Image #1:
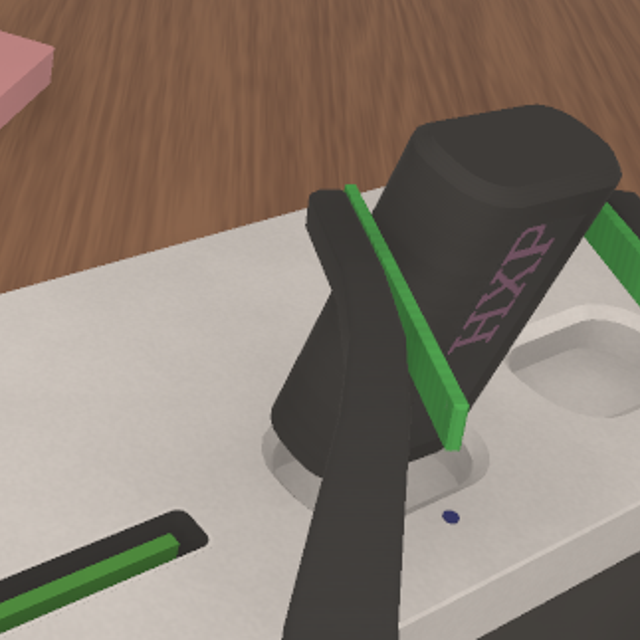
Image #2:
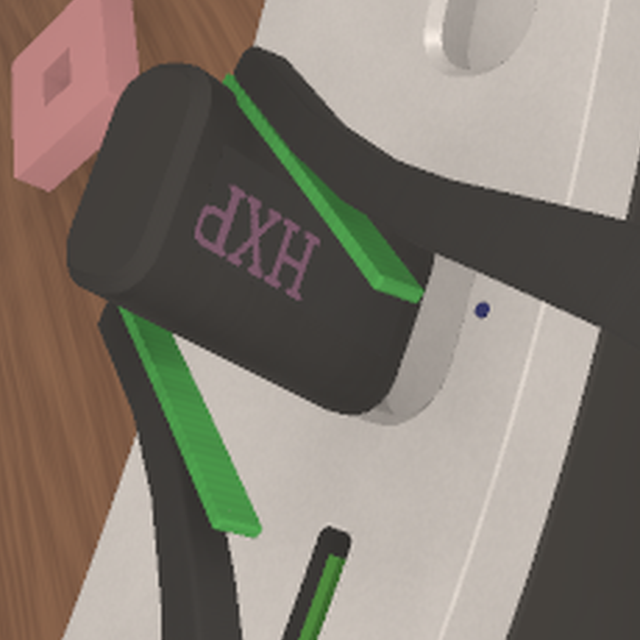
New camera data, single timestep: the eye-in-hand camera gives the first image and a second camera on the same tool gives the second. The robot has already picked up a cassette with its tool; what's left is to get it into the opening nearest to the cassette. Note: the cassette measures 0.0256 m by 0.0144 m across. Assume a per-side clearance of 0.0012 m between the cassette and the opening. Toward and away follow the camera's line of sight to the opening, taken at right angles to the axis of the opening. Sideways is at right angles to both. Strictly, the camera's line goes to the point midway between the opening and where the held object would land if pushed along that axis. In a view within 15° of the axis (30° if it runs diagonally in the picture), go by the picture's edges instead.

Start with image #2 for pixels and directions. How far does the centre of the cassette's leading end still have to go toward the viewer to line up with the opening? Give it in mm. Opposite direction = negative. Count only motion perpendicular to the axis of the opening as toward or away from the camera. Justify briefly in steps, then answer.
Image #2: tip at x=376, y=317, opening at x=409, y=301
Image #1: tip at x=357, y=430, opening at x=376, y=450
Let g be the gap along the axis, d the offset away from image #2's camera, and s the offset downward in image #2
s ≈ 3.5 mm
In image #2 it looks 3.0 mm out along the axis: 0.72 g + 0.69 d - 0.01 s = 3.0
In image #1 it looks -2.9 mm across the axis (right is positive): -0.71 d - 0.71 s = -2.9
Solving: g = 3.7 mm, d = 0.6 mm
Answer: 0.6

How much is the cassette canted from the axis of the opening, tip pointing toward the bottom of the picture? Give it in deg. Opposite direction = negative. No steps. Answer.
5

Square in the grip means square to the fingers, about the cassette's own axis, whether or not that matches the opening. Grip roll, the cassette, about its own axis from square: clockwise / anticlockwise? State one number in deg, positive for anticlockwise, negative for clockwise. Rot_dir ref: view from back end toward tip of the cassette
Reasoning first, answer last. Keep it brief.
Across its tip, its midline runs from x=346, y=404 to x=404, y=232
Square in the fingers, that would run from x=317, y=385 to x=435, y=247
So it's rolled about 29° anticlockwise
Answer: 29

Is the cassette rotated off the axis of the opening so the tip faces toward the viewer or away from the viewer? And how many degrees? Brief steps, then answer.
If it were straight, the cassette would be seen about 47° from end-on
It's seen about 39° from end-on
Its back end leans 47 - 39 = 8° toward the viewer, so its tip points away from the viewer
Answer: away, 8°

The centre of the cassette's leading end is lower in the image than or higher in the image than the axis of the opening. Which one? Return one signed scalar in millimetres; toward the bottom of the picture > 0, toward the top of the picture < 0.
3.5
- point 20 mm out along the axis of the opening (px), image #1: x=415, y=330
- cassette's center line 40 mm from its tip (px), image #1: x=495, y=193
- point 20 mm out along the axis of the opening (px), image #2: x=299, y=252
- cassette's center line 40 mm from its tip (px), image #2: x=172, y=196
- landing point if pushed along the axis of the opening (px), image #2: x=395, y=325
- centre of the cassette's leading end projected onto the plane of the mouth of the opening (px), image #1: x=350, y=451
